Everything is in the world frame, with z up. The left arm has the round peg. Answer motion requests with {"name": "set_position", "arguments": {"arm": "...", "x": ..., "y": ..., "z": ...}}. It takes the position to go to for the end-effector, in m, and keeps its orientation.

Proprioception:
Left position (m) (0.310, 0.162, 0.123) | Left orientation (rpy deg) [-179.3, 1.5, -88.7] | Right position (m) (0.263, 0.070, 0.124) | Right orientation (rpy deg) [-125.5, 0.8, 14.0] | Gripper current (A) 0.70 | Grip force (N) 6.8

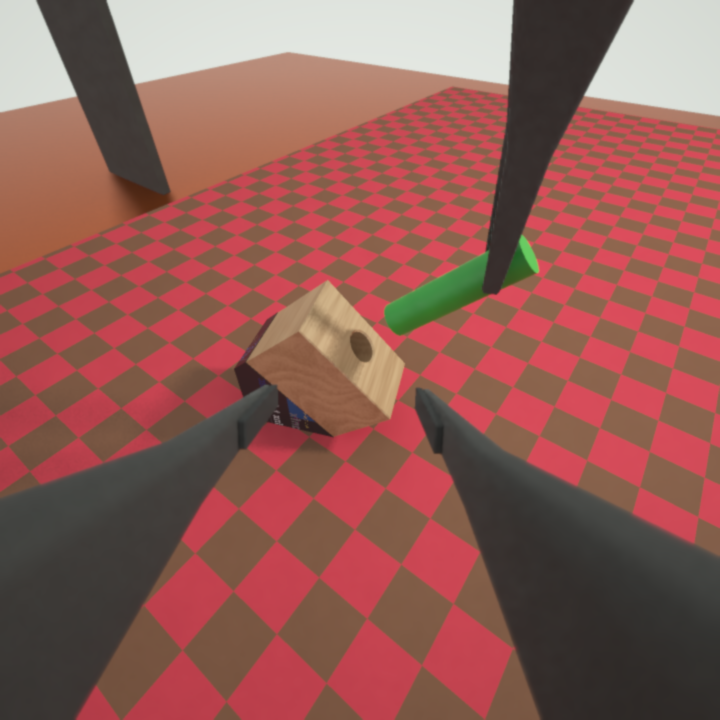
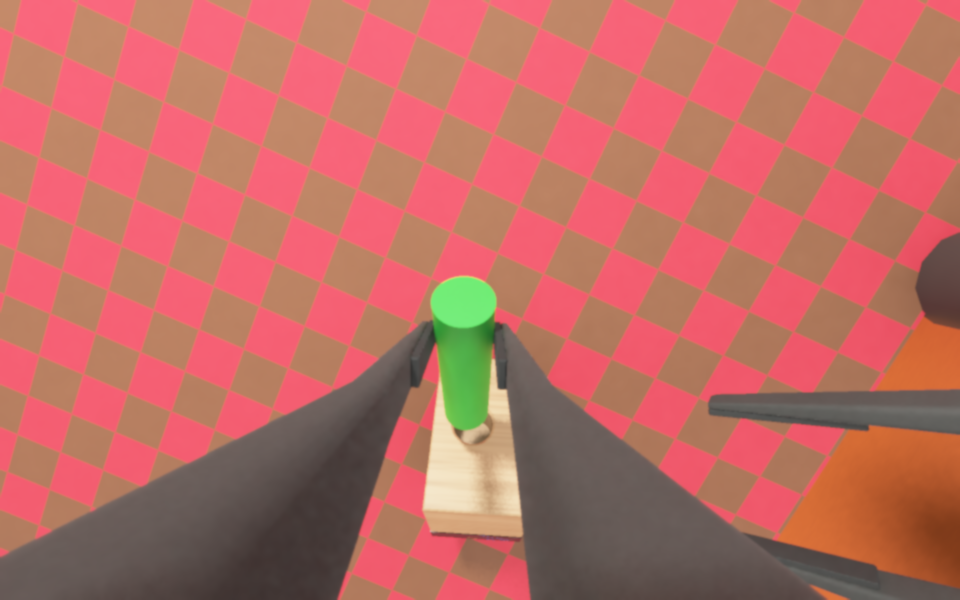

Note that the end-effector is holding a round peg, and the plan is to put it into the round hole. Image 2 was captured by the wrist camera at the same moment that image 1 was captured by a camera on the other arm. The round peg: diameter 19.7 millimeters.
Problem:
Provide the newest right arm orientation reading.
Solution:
[-125.5, 0.8, 14.0]

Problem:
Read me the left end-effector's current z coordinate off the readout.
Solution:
0.123

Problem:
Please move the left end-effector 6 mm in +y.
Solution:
{"name": "set_position", "arguments": {"arm": "left", "x": 0.310, "y": 0.168, "z": 0.123}}
